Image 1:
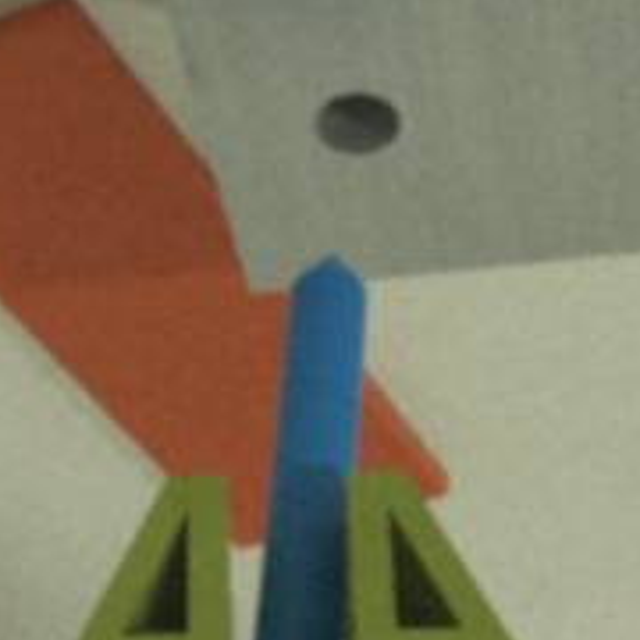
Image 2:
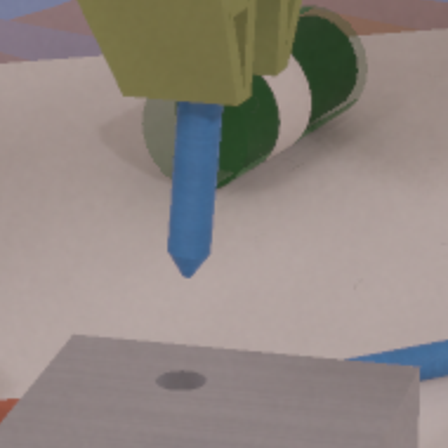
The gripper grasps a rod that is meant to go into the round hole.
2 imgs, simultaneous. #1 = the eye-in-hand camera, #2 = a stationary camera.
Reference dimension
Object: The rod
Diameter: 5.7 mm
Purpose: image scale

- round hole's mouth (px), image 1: (357, 124)
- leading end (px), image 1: (332, 260)
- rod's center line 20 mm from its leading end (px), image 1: (313, 471)
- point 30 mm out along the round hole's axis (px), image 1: (357, 438)
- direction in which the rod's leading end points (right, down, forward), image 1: [0.09, -0.80, 0.60]
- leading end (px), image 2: (187, 276)
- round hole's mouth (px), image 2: (181, 380)
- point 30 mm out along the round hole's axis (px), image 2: (177, 163)
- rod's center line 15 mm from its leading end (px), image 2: (195, 165)
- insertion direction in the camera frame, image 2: [0.01, 0.88, 0.48]
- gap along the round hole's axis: 14.0 mm
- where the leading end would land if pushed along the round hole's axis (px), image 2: (188, 375)
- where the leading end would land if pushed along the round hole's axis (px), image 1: (333, 122)

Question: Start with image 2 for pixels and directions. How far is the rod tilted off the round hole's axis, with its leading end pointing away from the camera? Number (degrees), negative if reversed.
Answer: -1.4

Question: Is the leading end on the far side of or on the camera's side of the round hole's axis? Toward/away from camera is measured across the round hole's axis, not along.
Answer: far side

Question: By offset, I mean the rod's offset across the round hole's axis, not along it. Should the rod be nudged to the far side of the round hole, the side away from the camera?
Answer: No

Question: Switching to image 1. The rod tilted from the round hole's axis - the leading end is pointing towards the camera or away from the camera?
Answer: away

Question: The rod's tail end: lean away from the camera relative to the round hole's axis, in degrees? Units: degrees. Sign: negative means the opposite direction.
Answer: -4.0
